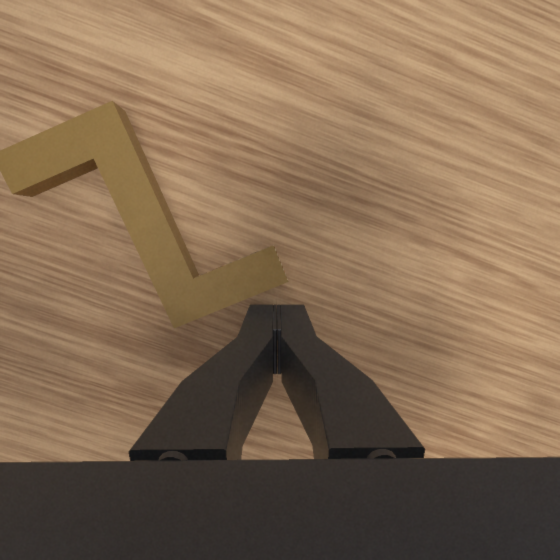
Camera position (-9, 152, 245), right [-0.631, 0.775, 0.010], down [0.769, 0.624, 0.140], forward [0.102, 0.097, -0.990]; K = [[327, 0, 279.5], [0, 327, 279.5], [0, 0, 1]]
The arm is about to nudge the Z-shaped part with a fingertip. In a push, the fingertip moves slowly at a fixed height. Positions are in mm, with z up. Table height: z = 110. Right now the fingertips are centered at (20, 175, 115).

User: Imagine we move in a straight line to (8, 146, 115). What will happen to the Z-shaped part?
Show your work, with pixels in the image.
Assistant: The push goes from (277, 324) to (237, 256).
In the image, it goes mostly up.
The center of mass is at (149, 220).
The push's line passes right of the center of mass.
Pushing up, right of the center of mass, turns it counterclockwise.
Answer: It slides, and turns counterclockwise by about 10° (seen from above).
